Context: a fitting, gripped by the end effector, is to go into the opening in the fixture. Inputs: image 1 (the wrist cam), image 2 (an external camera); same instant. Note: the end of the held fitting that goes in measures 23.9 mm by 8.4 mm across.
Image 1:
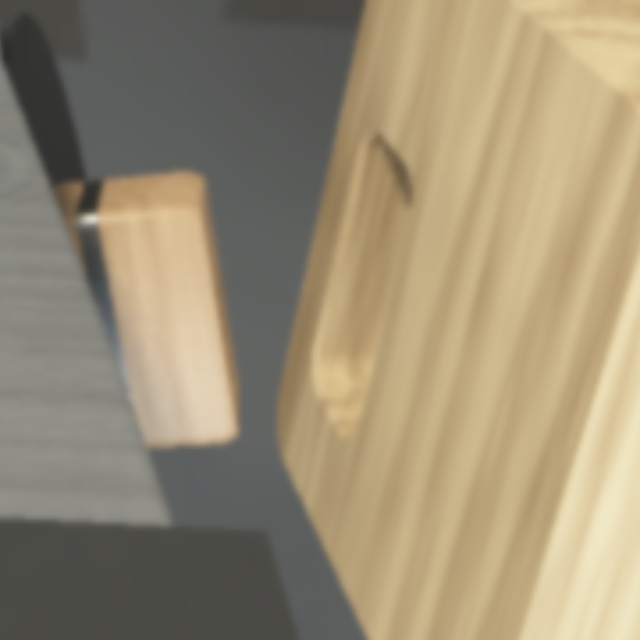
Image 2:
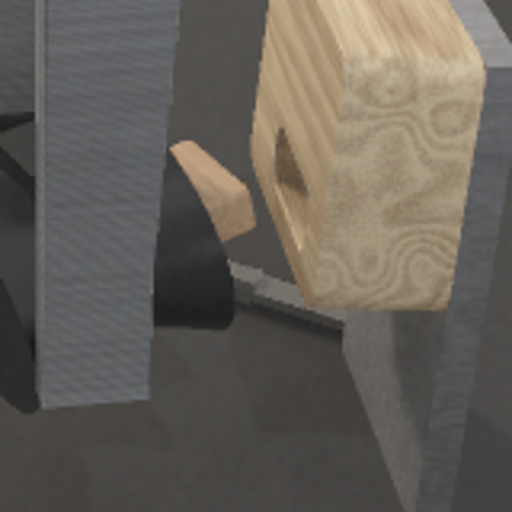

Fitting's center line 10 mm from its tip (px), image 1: (109, 314)
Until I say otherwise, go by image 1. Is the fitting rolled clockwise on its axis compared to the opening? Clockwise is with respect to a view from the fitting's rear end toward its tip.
No
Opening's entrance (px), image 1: (358, 285)
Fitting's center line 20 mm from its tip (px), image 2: (123, 223)
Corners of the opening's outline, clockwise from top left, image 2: (279, 122), (309, 196), (301, 254), (272, 178)
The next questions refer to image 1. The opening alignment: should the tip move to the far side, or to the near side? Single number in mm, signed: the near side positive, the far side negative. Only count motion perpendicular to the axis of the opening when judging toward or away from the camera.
-0.4
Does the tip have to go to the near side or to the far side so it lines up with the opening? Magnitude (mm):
Far side, 0.4 mm
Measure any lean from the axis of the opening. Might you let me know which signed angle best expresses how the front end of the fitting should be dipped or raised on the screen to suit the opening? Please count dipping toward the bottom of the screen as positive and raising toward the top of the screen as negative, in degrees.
+7°
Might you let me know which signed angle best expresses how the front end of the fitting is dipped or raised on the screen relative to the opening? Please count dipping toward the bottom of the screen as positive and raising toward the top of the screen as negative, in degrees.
-7°
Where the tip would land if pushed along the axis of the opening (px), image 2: (293, 184)
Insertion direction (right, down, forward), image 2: [0.99, 0.05, 0.09]
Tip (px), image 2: (222, 182)
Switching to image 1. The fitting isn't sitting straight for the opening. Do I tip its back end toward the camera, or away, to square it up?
Toward
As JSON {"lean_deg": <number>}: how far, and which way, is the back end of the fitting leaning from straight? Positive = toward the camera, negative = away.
{"lean_deg": -23}
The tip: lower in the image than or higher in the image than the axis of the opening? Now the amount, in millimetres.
Lower, 2.5 mm
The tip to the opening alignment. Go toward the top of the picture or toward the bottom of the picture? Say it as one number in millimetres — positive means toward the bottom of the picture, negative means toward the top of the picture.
-2.5
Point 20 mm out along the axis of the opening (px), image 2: (180, 183)
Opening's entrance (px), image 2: (290, 187)
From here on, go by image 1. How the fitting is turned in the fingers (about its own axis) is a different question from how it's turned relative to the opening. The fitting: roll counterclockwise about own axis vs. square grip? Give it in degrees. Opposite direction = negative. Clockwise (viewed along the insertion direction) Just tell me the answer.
1
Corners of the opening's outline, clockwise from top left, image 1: (367, 123), (415, 182), (349, 447), (309, 374)
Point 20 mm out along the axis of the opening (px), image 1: (142, 274)
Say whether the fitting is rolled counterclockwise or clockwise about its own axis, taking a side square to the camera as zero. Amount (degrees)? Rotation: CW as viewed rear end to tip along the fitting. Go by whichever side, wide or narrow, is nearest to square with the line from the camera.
Clockwise, 29 deg
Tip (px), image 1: (220, 306)
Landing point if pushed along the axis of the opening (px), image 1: (360, 313)
